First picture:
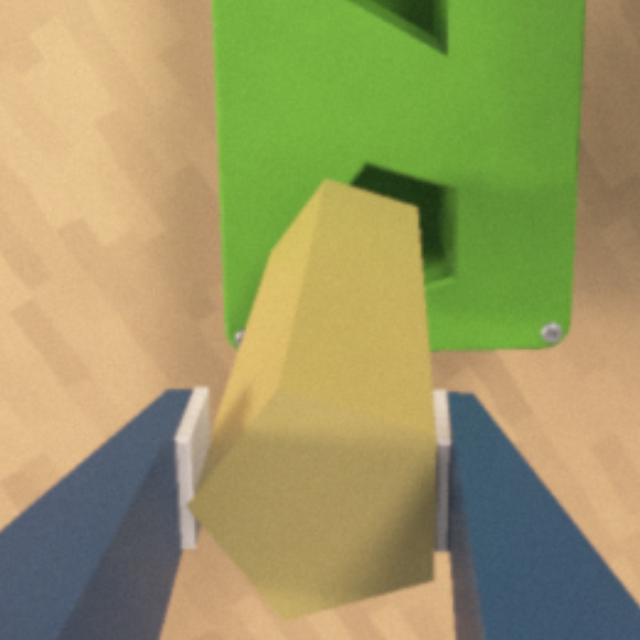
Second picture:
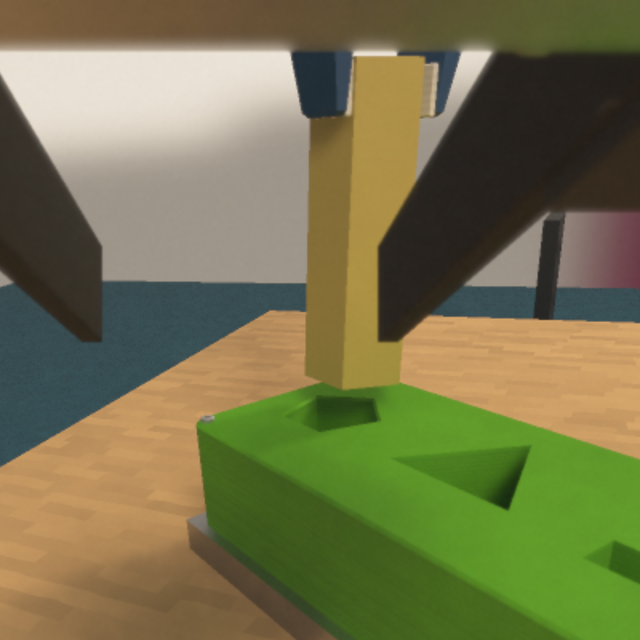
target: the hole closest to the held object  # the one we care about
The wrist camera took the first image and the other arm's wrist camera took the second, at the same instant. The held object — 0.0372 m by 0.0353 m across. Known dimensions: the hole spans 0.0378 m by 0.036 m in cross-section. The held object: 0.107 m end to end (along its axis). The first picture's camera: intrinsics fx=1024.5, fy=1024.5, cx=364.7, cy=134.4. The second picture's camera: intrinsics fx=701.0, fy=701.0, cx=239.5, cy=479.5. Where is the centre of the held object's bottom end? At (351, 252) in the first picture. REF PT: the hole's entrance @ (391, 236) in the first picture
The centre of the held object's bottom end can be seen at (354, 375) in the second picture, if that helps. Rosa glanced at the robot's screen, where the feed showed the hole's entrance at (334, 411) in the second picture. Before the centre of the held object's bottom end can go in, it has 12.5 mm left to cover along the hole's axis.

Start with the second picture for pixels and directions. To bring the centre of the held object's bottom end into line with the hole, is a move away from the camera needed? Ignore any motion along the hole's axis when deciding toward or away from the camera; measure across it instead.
No
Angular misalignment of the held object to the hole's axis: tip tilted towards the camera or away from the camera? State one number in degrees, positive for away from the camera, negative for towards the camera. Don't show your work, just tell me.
-2
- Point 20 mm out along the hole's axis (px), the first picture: (396, 264)
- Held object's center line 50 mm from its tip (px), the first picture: (342, 339)
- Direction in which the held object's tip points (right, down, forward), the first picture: [0.02, -0.23, 0.97]
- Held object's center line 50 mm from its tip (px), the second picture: (361, 242)
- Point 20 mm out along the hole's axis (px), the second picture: (332, 362)
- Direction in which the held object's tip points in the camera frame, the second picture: [0.02, 0.91, 0.42]
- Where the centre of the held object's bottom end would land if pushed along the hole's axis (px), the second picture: (354, 405)
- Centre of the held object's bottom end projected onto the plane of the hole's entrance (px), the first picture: (350, 235)
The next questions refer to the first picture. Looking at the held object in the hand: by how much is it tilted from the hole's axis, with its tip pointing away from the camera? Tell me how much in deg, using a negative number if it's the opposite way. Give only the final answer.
+1
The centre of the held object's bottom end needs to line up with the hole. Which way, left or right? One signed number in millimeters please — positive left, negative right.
-10.3
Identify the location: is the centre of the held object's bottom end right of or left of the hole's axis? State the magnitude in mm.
Left, 10.3 mm
